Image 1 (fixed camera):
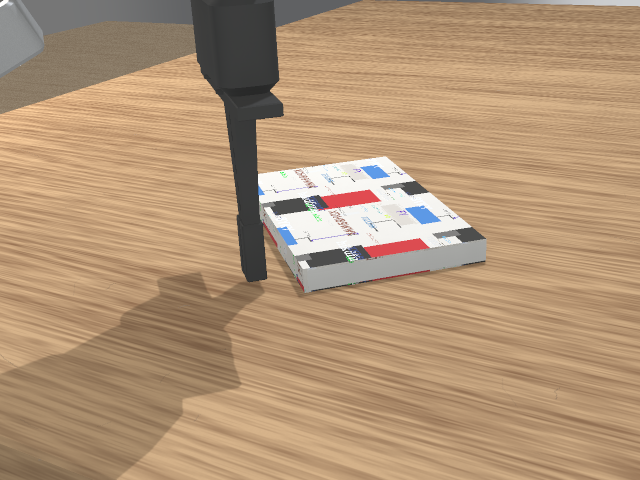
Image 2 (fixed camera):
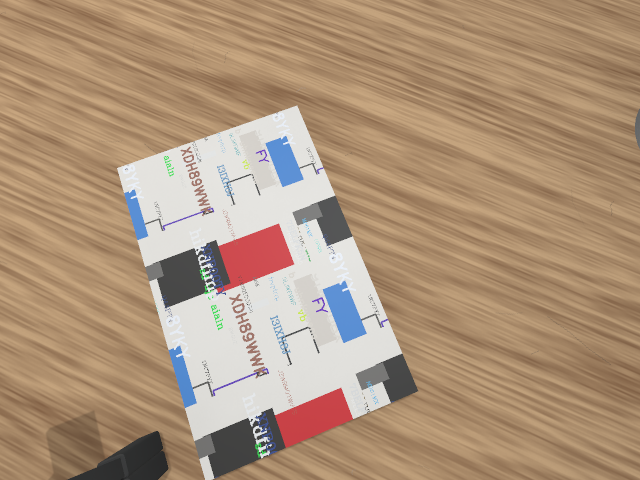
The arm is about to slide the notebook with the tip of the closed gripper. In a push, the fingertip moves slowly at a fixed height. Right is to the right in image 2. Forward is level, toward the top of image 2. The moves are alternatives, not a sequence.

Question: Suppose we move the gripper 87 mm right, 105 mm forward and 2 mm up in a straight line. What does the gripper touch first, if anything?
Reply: The notebook

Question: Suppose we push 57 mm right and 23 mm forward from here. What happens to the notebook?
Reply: It slides, and turns counterclockwise by about 20° (seen from above).

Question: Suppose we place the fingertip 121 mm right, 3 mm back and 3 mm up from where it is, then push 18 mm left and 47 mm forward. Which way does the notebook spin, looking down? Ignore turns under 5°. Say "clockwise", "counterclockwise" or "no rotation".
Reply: counterclockwise

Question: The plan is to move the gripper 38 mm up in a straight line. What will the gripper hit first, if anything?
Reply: Nothing

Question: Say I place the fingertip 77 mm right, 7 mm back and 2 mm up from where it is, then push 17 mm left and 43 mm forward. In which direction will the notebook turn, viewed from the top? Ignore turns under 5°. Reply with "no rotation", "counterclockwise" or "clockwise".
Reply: no rotation

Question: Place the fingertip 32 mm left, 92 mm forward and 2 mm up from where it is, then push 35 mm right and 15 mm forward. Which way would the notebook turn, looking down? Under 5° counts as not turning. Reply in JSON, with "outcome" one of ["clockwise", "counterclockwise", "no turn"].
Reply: {"outcome": "clockwise"}
